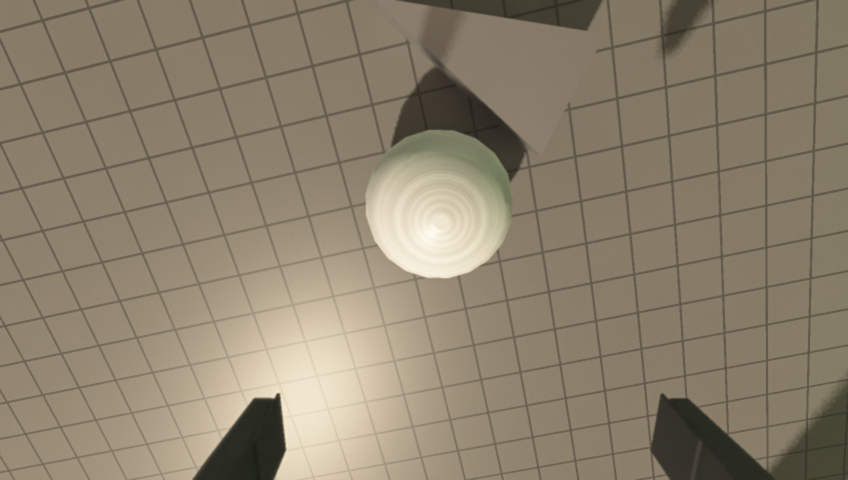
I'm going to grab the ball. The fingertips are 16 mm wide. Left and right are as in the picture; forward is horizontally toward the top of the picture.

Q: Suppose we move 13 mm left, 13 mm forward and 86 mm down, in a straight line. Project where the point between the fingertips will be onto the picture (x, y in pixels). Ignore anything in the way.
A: (418, 252)

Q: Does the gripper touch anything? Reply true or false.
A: false

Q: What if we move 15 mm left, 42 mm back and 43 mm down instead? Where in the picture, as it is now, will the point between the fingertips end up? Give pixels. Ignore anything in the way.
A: (410, 438)

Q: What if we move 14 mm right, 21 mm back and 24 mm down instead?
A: (507, 428)

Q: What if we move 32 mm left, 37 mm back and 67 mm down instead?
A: (369, 385)

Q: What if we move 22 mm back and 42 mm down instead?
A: (455, 392)

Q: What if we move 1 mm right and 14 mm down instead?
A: (468, 384)

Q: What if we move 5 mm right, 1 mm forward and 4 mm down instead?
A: (487, 405)

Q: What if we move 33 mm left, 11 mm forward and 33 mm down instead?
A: (348, 314)

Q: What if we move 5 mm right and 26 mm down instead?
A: (479, 359)
